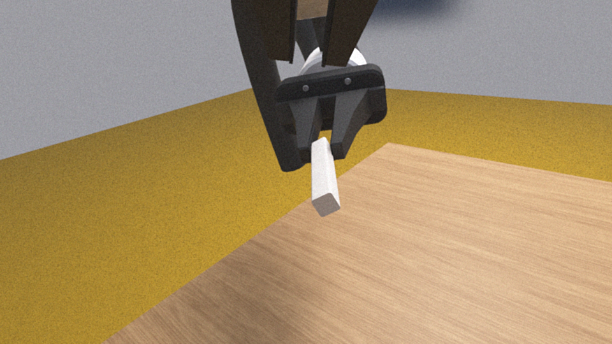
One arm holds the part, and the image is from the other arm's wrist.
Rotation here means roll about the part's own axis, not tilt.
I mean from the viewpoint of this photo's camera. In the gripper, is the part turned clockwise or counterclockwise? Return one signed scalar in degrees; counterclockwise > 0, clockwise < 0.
19
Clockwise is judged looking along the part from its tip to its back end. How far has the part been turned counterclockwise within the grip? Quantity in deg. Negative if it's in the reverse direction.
19
